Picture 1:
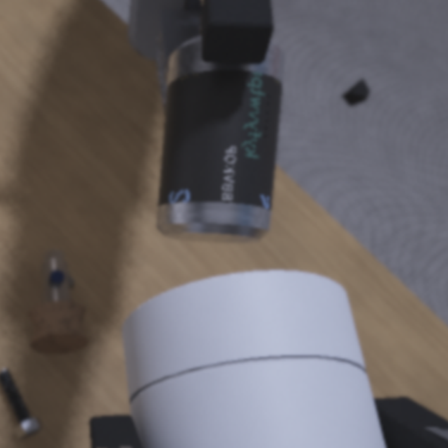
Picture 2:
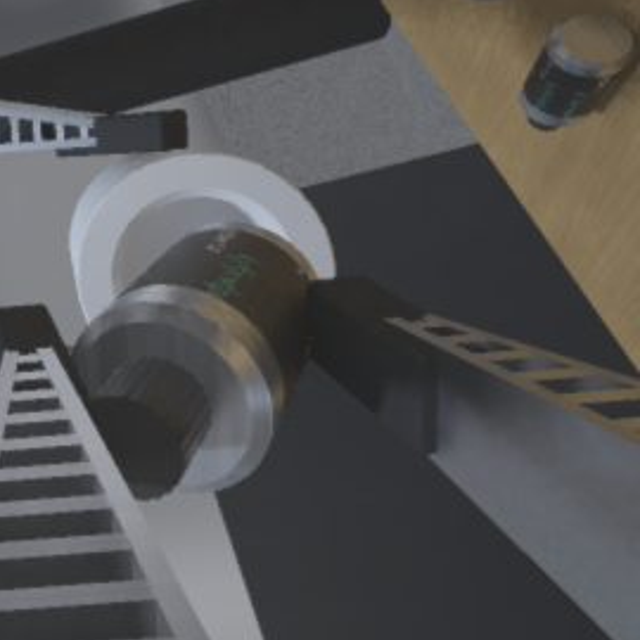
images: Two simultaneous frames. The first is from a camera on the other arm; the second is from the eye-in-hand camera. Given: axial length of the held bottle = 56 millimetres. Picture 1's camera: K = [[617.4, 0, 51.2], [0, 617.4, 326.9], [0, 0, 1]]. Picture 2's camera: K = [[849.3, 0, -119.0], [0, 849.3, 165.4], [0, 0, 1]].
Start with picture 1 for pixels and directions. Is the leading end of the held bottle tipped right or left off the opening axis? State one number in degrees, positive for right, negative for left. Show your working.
Leading end at [210, 238]
30 mm back along its center line: [221, 110]
If it were straight, that would be at [193, 136]
The difference has a component of 31.4 px right
At about 4.24 px/mm, that's 31.4 / 4.24 = 7.4 mm
Its back end leans asin(7.4 / 30) = 14° that way, so its leading end points left
Answer: -14

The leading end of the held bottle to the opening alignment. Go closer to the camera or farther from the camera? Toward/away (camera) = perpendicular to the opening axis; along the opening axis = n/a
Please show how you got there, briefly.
Picture 1: leading end at [210, 238], opening at [229, 319]
Picture 2: leading end at [240, 293], opening at [203, 275]
Let g be the gap along the axis, d the offset away from picture 1's camera, and s the offset to the right in picture 1
s ≈ -1.1 mm
In picture 1 it looks 19.9 mm out along the axis: 0.94 g - 0.35 d = 19.9
In picture 2 it looks 6.2 mm out along the axis: 0.23 g + 0.82 d + 0.52 s = 6.2
Solving: g = 22.0 mm, d = 2.1 mm
Answer: closer

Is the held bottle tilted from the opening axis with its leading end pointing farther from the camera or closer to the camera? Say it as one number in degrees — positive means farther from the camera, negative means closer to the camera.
22

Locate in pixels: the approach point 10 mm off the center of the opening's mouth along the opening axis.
[222, 279]

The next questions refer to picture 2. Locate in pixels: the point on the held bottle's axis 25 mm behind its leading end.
[199, 349]

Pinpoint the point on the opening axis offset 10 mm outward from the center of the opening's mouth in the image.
[212, 284]

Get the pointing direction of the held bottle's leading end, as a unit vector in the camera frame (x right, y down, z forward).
[0.57, -0.21, 0.79]

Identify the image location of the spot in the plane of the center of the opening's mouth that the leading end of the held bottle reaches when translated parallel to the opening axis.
[214, 272]

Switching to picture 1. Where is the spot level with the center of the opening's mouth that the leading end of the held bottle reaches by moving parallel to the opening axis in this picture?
[225, 323]
